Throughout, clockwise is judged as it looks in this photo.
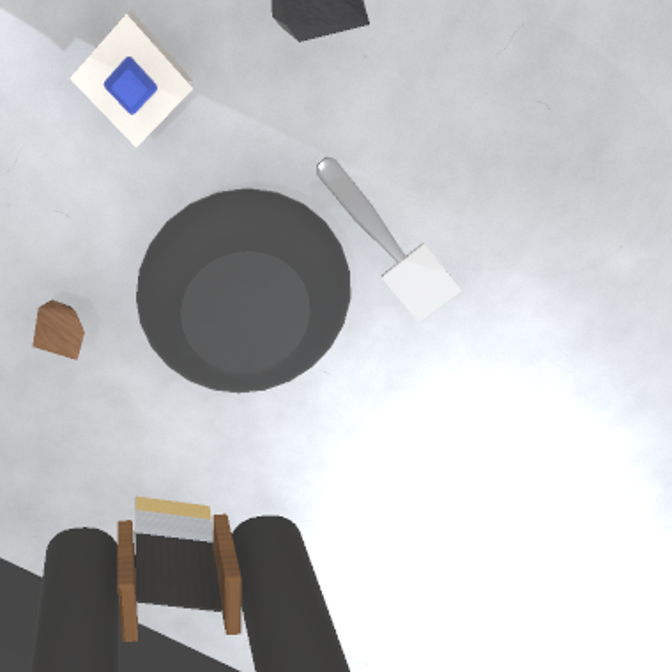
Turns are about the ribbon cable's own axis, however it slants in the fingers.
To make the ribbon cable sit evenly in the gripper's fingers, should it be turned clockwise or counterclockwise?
Counterclockwise
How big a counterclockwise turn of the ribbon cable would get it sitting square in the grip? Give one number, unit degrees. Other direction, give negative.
12
